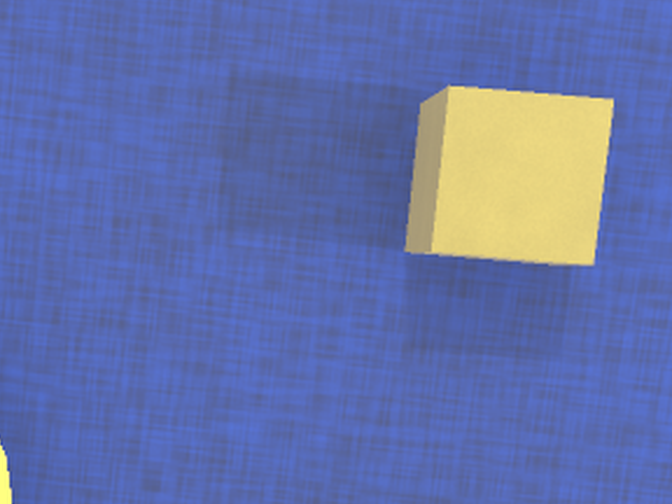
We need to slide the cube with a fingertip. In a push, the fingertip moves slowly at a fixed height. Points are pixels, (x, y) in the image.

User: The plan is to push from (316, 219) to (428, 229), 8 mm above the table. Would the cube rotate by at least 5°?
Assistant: Yes.

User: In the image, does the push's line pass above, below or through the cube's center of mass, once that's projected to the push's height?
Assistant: Below it

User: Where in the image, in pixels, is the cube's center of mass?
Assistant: (502, 180)

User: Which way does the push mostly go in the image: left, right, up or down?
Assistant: right
